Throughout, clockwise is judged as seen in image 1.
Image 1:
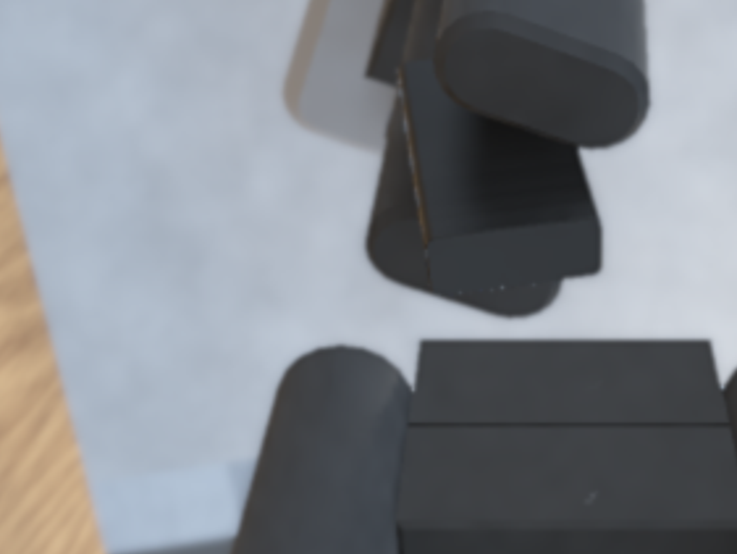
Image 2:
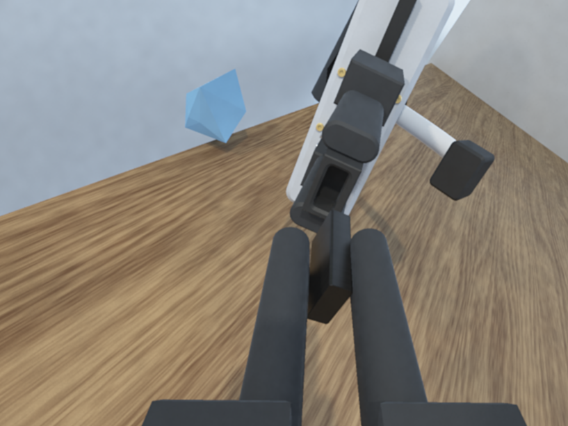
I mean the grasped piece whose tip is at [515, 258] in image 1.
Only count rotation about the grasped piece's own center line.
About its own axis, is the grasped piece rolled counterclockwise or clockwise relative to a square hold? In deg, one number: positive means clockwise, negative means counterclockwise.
-23
